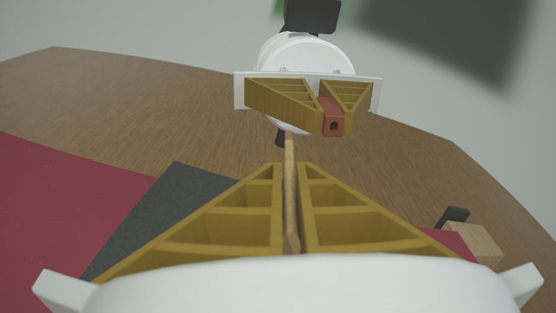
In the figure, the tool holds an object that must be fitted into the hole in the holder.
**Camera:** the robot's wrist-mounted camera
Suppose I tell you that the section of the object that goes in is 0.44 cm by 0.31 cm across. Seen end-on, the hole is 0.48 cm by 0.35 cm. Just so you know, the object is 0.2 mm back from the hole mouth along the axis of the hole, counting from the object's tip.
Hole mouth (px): [334, 126]
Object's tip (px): [288, 134]
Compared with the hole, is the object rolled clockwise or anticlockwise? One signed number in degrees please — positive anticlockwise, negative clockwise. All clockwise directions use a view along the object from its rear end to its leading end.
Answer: 2
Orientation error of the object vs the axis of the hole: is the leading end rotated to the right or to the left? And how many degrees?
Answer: Right, 2 degrees
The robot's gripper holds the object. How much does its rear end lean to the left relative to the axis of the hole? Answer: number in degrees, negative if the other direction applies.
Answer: 2
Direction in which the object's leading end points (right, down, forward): [0.03, -0.52, 0.85]
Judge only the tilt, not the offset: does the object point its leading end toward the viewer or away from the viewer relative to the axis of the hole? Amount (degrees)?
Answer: Toward, 2 degrees
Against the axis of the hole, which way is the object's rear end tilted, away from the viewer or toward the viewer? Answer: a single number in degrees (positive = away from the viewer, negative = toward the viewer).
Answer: 2
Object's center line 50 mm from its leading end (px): [289, 218]
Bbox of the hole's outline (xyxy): [329, 121, 338, 131]
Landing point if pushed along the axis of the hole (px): [288, 134]
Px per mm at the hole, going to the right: 2.3
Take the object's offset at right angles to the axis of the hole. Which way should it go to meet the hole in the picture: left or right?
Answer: Right
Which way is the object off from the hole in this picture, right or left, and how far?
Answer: Left, 19.6 mm
